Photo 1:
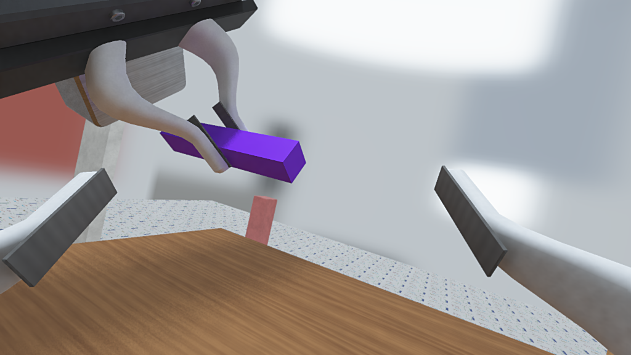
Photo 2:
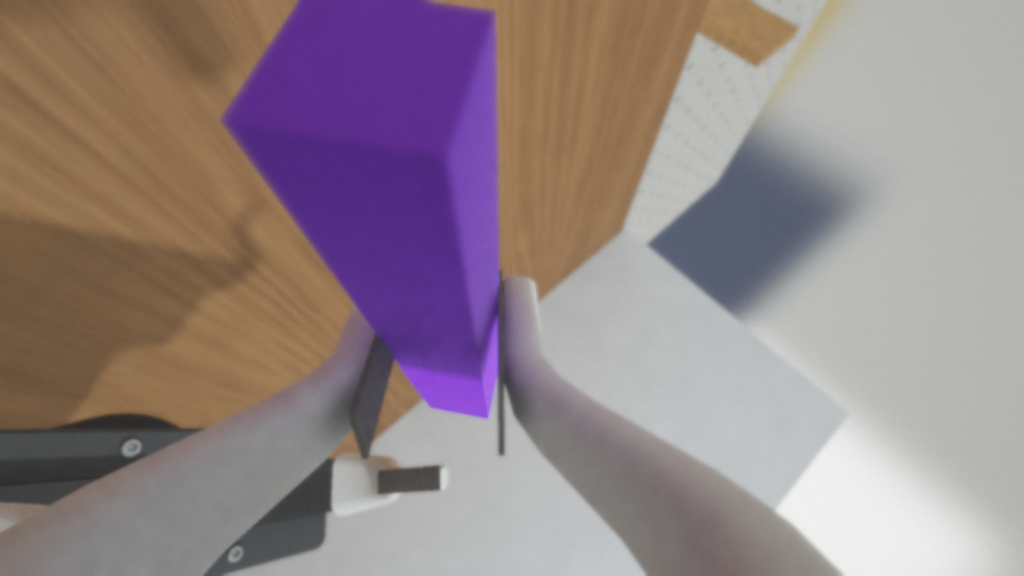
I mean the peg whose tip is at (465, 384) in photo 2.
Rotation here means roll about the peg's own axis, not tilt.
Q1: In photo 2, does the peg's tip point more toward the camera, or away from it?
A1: Away
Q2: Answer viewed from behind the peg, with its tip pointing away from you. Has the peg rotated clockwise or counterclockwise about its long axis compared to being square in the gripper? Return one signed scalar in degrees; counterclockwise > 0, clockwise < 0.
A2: -11.8
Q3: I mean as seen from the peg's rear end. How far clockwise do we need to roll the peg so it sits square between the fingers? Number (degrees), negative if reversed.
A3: -11.8
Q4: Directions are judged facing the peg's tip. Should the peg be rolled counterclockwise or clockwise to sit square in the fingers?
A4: Clockwise
